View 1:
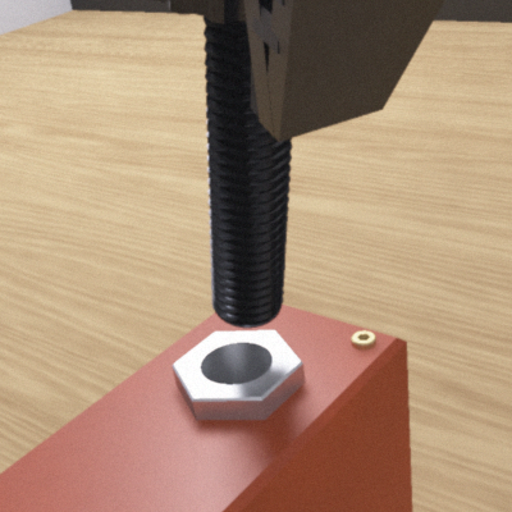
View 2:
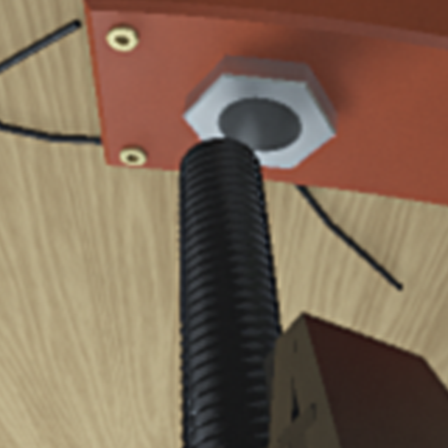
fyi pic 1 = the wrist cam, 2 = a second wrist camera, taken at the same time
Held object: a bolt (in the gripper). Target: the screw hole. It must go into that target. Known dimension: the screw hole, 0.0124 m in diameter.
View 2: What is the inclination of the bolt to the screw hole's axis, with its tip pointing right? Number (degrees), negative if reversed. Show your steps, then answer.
Tip at [219, 168]
30 mm back along its center line: [230, 322]
If it were straight, that would be at [195, 359]
The difference has a component of 31.4 px right
At about 8.34 px/mm, that's 31.4 / 8.34 = 3.8 mm
Its back end leans asin(3.8 / 30) = 7° that way, so its tip points left
So: -7
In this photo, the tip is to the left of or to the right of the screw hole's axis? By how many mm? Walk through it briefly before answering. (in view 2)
Tip at [219, 168], screw hole at [259, 125]
Gap along the axis ≈ 8.9 mm
Pushed straight in, it lands at [225, 122]
Its miss has a component of 34.3 px left
Scale that way ≈ 6.88 px/mm
Offset = 34.3 / 6.88 = 5.0 mm
So: Left, 5.0 mm
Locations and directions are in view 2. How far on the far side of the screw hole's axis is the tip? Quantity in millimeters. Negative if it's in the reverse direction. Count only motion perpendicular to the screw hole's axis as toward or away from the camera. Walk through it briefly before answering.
View 2: tip at [219, 168], screw hole at [259, 125]
View 1: tip at [247, 303], screw hole at [236, 362]
Let g be the gap along the axis, d the offset away from view 2's camera, and s the offset to the right in view 2
s ≈ -5.0 mm
In view 2 it looks 6.7 mm out along the axis: 0.75 g + 0.66 d + 0.02 s = 6.7
In view 1 it looks 3.5 mm across the axis (right is positive): -0.7 d - 0.71 s = 3.5
Solving: g = 9.0 mm, d = 0.1 mm
So: 0.1
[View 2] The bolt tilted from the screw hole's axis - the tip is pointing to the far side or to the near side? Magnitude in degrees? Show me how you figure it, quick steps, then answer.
If it were straight, the bolt would be seen about 52° from end-on
It's seen about 37° from end-on
Its back end leans 52 - 37 = 15° to the near side, so its tip points to the far side
So: Far side, 15°
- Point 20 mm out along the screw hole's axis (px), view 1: [218, 258]
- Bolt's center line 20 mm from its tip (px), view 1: [248, 211]
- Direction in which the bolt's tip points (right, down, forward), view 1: [-0.01, 0.68, 0.74]
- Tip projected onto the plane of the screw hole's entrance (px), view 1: [254, 347]
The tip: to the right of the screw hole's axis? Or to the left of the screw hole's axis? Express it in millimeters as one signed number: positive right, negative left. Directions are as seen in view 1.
3.4
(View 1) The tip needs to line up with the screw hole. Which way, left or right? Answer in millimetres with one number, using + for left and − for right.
3.4
